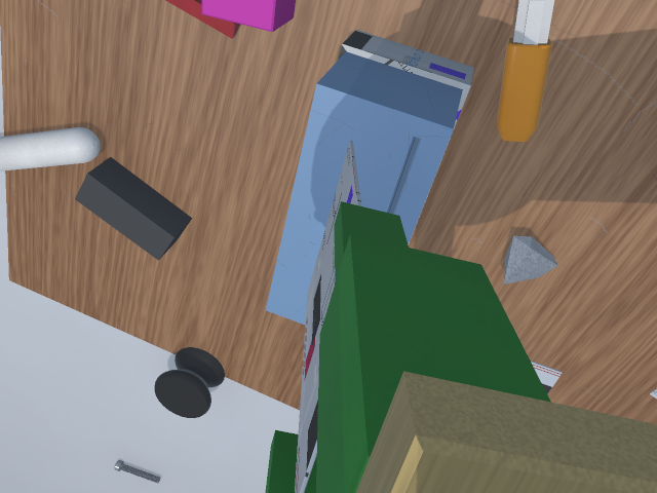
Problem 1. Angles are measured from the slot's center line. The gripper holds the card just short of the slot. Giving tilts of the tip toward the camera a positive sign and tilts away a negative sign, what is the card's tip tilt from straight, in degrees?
-12°

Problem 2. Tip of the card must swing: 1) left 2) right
2

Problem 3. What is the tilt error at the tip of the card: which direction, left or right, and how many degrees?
Left, 12°

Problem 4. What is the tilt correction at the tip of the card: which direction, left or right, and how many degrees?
Right, 12°

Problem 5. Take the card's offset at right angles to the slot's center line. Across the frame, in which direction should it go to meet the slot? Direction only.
right

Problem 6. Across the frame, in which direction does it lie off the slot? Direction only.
left

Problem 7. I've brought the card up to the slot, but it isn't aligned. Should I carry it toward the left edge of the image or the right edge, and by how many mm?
The right edge, 17.4 mm
